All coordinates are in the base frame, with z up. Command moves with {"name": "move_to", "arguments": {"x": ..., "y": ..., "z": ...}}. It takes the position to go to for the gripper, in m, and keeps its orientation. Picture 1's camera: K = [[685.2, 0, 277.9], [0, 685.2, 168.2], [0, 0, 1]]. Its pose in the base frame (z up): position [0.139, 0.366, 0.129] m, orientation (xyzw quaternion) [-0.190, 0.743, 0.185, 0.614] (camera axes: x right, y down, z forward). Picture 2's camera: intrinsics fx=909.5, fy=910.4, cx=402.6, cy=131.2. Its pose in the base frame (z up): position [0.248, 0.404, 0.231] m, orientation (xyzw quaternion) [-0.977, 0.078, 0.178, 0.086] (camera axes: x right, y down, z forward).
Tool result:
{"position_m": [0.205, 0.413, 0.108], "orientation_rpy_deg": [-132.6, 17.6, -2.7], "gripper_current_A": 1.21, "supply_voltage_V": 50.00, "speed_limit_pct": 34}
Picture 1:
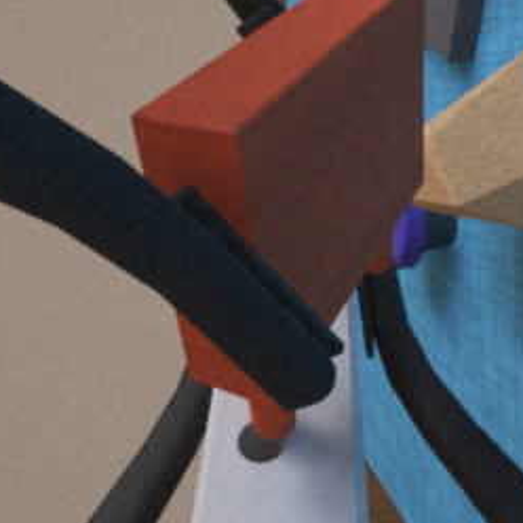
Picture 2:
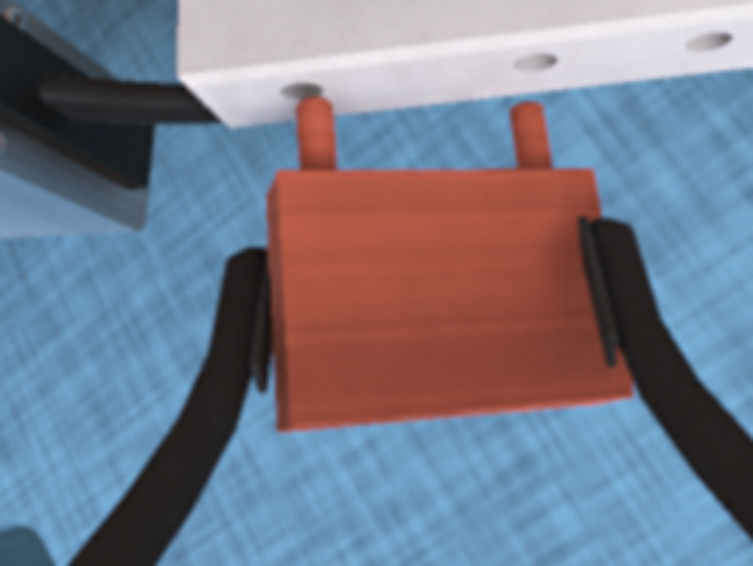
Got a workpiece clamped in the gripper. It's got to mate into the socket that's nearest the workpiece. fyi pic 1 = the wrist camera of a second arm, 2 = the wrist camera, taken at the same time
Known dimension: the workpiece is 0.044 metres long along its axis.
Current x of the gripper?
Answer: 0.205
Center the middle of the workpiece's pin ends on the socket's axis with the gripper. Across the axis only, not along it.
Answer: {"name": "move_to", "arguments": {"x": 0.207, "y": 0.414, "z": 0.116}}
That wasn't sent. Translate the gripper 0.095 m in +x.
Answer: {"name": "move_to", "arguments": {"x": 0.300, "y": 0.413, "z": 0.108}}
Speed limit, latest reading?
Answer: 34%
